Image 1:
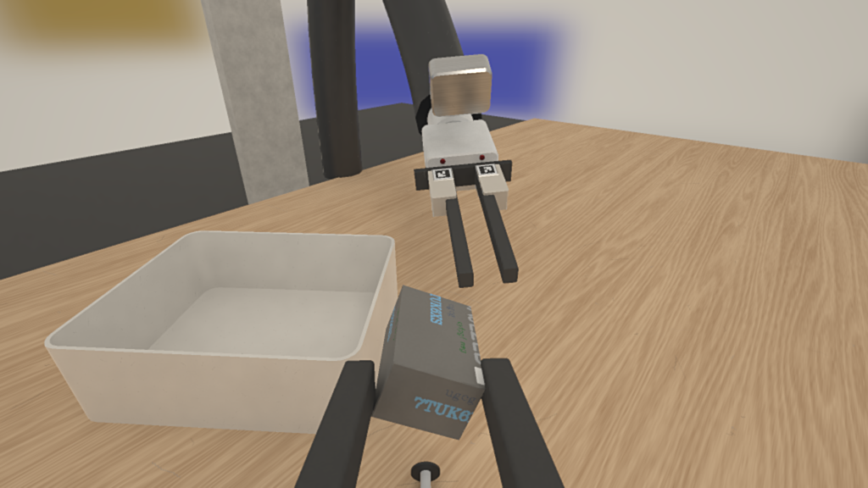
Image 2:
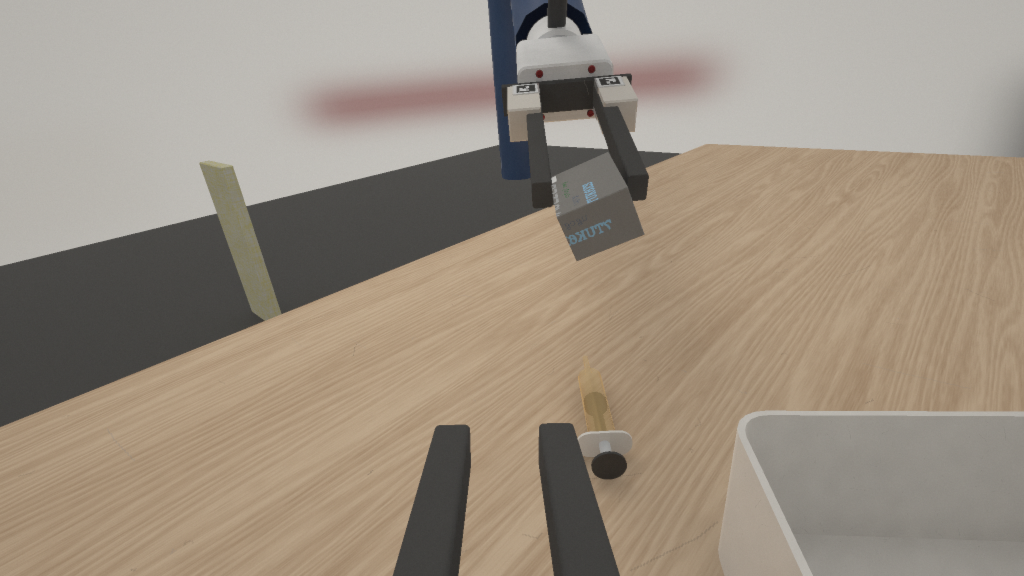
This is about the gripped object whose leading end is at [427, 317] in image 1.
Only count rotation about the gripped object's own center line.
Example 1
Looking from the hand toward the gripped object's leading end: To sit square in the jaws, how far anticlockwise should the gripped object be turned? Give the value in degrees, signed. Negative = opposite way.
20
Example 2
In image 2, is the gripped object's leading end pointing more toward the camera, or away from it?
Toward
